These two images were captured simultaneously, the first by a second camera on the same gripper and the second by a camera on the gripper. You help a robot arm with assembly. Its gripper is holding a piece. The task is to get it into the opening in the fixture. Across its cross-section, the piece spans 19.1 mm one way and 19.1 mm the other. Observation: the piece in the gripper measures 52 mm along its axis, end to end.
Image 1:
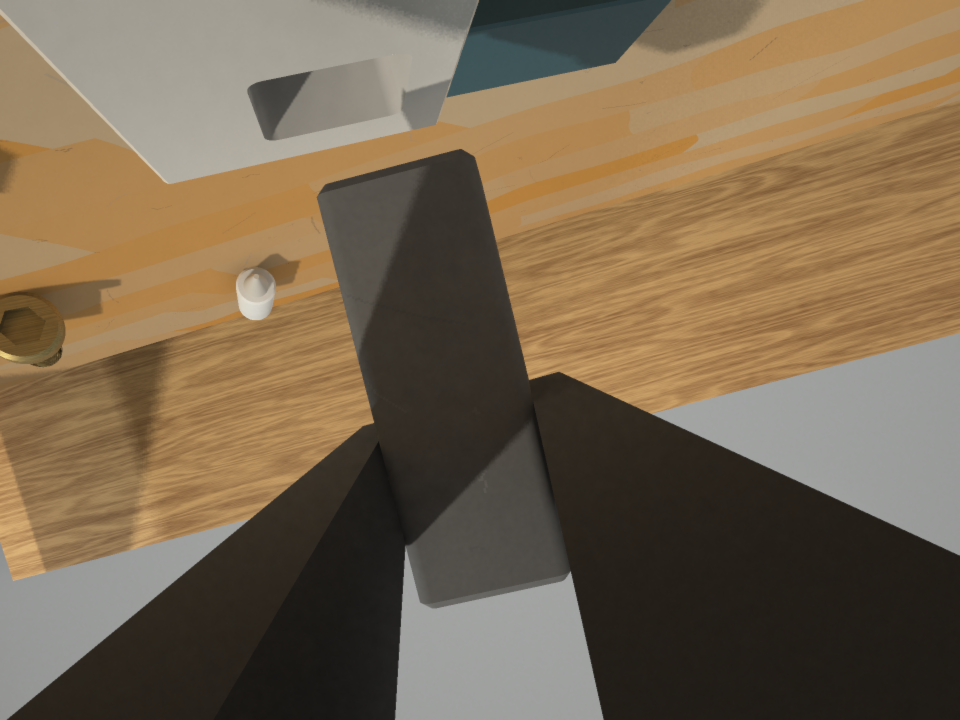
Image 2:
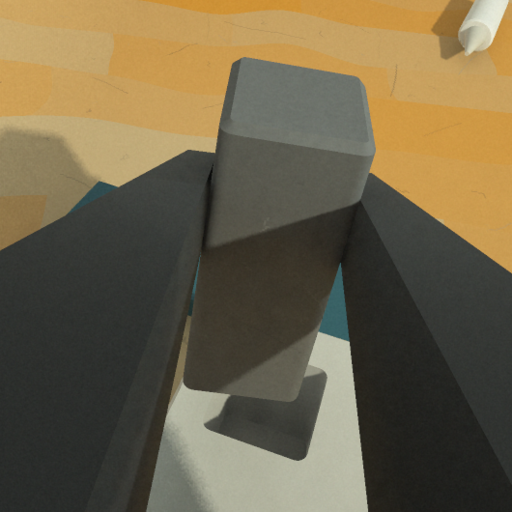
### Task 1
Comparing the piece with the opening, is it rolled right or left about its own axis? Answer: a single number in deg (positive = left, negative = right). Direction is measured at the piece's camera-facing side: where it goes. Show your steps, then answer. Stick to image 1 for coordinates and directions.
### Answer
Across its tip, its midline runs from (341, 197) to (467, 164)
Matched to the opening, that would run from (338, 194) to (467, 168)
So it's rolled about 14° left
=> +14
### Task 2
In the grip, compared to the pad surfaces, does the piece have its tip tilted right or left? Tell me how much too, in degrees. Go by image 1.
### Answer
right, 2°
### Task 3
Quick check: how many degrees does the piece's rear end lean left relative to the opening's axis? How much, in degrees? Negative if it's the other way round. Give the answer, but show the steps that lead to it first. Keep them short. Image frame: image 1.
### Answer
Tip at (404, 181)
50 mm back along its center line: (496, 555)
If it were straight, that would be at (510, 553)
The difference has a component of 14.3 px left
At about 7.6 px/mm, that's 14.3 / 7.6 = 1.9 mm
Its rear end leans asin(1.9 / 50) = 2° that way, so its tip points right
=> +2
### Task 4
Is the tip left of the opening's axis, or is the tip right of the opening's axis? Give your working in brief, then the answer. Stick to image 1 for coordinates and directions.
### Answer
Tip at (404, 181), opening at (333, 100)
Gap along the axis ≈ 11.9 mm
Pushed straight in, it lands at (377, 88)
Its miss has a component of 46.0 px right
Scale that way ≈ 7.95 px/mm
Offset = 46.0 / 7.95 = 5.8 mm
=> right
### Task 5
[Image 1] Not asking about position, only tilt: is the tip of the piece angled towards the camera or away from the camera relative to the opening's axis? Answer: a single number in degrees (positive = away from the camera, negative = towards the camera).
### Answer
-1
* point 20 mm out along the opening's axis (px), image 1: (377, 254)
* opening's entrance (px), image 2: (267, 397)
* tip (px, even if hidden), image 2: (243, 350)
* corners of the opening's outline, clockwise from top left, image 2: (236, 340), (329, 371), (304, 464), (199, 426)
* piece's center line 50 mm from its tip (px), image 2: (297, 109)
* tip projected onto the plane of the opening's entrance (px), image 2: (237, 391)
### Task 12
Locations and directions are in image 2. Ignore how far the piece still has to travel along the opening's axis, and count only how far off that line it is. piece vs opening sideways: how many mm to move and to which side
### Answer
5.8 mm, right
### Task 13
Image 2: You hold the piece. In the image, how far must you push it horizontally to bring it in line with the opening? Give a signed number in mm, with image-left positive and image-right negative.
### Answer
-5.8 mm
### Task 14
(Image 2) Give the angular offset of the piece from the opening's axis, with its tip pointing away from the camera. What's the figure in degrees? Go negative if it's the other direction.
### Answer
-1
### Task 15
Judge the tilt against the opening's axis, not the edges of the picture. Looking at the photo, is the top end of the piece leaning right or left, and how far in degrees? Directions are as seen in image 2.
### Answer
Right, 2°
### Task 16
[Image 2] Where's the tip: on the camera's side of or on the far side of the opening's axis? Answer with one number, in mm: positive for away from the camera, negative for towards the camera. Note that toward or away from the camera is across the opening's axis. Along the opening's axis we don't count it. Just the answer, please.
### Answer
+0.1
